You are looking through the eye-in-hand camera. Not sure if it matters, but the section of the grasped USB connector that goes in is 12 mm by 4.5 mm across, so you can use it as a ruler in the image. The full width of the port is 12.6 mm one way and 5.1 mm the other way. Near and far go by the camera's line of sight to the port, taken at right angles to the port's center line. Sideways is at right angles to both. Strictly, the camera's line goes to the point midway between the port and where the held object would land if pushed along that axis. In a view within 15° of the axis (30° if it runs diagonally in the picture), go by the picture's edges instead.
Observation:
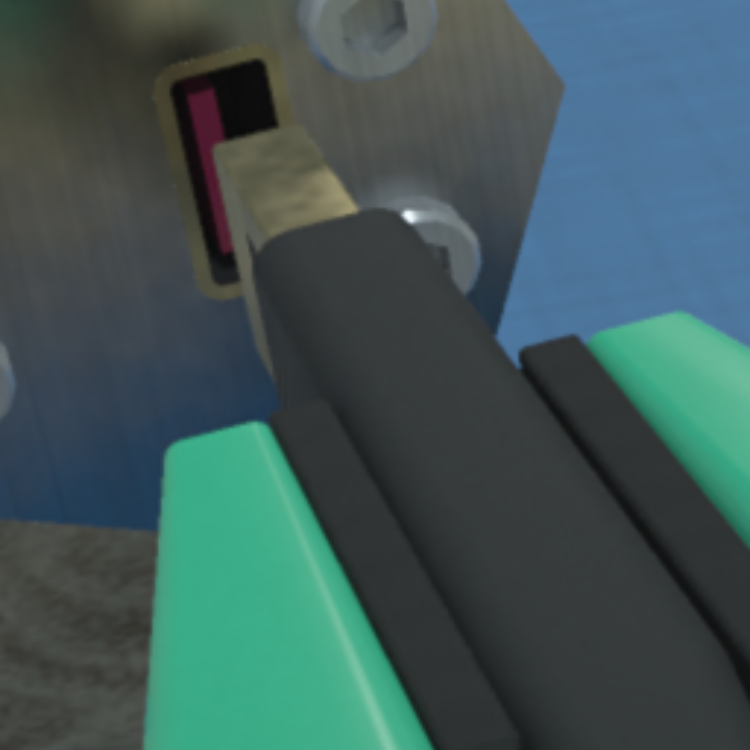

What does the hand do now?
It's lined up and straight, so guide it straight in.
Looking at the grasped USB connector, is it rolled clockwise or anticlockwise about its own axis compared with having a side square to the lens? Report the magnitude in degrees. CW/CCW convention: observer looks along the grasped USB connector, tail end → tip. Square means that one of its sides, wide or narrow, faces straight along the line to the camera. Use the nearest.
Clockwise, 16.4°
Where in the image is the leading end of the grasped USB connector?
(278, 237)
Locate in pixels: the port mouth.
(238, 174)
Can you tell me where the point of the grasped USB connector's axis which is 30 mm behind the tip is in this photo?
(503, 611)
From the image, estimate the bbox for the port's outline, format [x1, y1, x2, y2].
[167, 55, 307, 288]
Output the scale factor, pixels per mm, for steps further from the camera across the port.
16.8
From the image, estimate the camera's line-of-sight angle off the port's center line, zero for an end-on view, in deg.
30.1°
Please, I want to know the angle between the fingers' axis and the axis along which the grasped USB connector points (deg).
0.2°
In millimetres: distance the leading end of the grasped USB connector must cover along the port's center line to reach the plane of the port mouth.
7.1 mm
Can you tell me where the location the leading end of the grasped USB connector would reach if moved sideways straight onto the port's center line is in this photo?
(276, 237)
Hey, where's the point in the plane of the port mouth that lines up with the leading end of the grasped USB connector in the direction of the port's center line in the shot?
(239, 174)
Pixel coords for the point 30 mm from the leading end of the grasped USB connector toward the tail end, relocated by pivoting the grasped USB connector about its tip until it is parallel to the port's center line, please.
(505, 611)
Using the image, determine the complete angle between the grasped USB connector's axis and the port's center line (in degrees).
0.2°
